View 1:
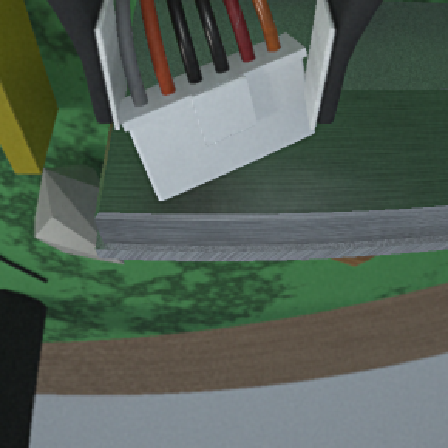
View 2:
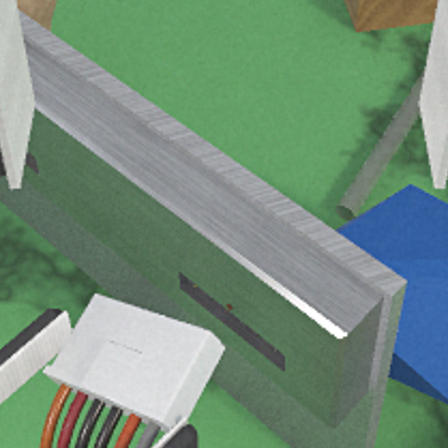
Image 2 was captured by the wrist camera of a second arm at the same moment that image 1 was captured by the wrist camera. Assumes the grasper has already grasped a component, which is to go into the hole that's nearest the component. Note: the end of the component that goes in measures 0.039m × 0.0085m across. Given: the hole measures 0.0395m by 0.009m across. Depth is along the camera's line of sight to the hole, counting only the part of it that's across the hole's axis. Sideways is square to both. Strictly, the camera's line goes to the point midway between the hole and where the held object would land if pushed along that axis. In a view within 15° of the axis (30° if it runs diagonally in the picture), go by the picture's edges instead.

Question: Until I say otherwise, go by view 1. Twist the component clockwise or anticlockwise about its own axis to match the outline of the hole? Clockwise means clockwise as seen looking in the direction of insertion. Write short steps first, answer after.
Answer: Across its leading end, its midline runs from (155, 191) to (307, 124)
Matched to the hole, that would run from (153, 170) to (317, 142)
So it's rolled about 22° anticlockwise
Answer: clockwise
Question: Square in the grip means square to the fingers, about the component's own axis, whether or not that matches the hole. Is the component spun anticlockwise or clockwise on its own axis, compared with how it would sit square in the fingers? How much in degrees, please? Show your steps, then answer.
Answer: Across its leading end, its midline runs from (155, 191) to (307, 124)
Square in the fingers, that would run from (152, 172) to (317, 141)
So it's rolled about 21° anticlockwise
Answer: anticlockwise, 21°
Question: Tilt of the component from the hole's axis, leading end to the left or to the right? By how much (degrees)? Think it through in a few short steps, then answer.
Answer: Leading end at (233, 157)
20 mm back along its center line: (212, 86)
If it were straight, that would be at (236, 98)
The difference has a component of 24.1 px to the left
At about 4.89 px/mm, that's 24.1 / 4.89 = 4.9 mm
Its rear end leans asin(4.9 / 20) = 14° that way, so its leading end points to the right
Answer: right, 14°
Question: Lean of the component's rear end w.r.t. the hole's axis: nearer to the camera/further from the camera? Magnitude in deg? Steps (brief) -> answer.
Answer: If it were straight, the component would be seen about 37° from end-on
It's seen about 50° from end-on
Its rear end leans 50 - 37 = 13° further from the camera, so its leading end points nearer to the camera
Answer: further, 13°
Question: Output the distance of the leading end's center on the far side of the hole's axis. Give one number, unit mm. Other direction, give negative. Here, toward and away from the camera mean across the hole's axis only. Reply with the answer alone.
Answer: -31.5
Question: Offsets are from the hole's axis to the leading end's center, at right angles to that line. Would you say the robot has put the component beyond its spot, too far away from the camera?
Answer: No
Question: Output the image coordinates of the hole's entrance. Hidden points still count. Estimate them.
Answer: (228, 124)
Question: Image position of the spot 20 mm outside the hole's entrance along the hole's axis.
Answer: (229, 77)
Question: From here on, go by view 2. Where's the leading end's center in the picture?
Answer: (158, 319)
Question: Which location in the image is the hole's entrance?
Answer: (230, 320)
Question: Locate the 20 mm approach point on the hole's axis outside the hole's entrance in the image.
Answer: (179, 369)
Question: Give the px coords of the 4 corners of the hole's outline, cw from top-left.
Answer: (178, 271), (285, 355), (284, 372), (180, 288)
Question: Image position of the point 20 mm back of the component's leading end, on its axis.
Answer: (115, 393)
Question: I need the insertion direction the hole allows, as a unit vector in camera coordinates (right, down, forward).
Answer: [0.68, -0.55, 0.49]
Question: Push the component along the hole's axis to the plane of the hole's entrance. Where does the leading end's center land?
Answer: (228, 254)
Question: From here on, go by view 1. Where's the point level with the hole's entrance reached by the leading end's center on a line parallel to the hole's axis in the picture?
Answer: (230, 213)
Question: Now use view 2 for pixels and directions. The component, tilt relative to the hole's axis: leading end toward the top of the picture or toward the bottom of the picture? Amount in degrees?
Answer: up, 18°
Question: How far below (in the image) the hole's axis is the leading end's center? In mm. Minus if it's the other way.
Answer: -13.0
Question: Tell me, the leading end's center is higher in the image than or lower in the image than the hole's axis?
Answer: higher
